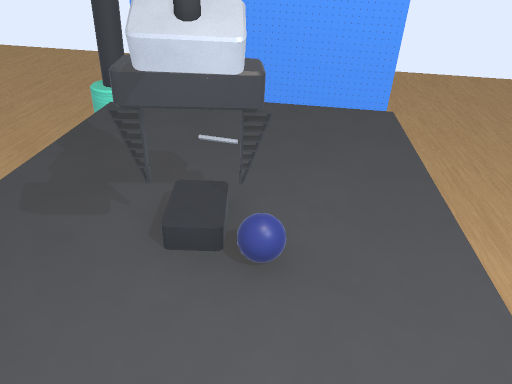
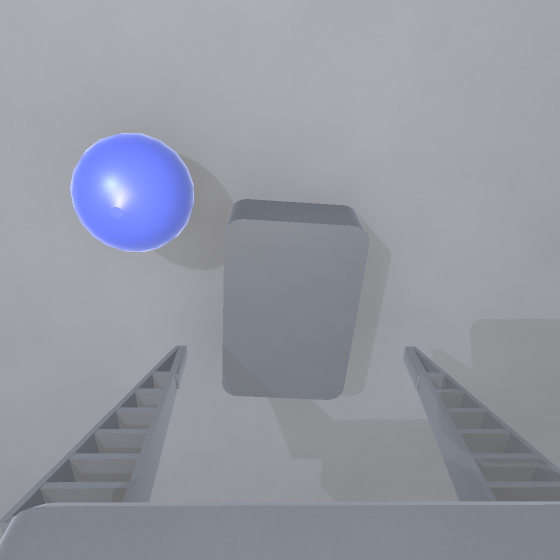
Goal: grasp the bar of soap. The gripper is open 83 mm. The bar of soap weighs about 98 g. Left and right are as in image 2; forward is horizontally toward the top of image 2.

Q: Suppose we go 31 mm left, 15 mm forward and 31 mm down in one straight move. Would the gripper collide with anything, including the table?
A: Yes.
